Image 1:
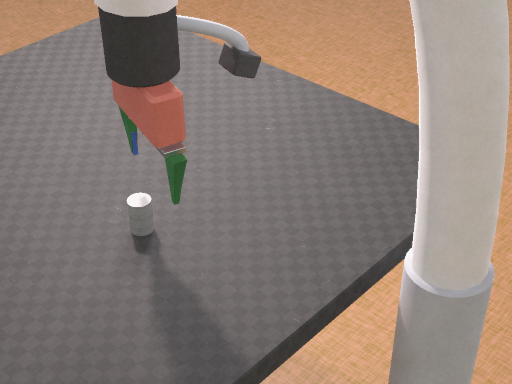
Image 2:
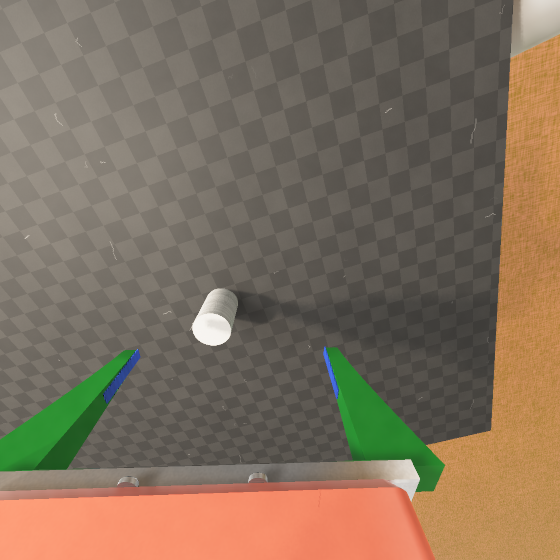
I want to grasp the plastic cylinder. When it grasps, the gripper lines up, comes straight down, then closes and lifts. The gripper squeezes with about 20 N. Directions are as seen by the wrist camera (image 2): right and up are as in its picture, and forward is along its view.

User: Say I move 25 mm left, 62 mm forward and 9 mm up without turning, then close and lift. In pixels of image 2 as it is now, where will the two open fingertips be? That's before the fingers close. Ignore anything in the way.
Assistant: (153, 317) and (278, 316)

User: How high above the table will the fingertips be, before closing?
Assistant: 17 mm

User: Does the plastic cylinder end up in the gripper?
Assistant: Yes
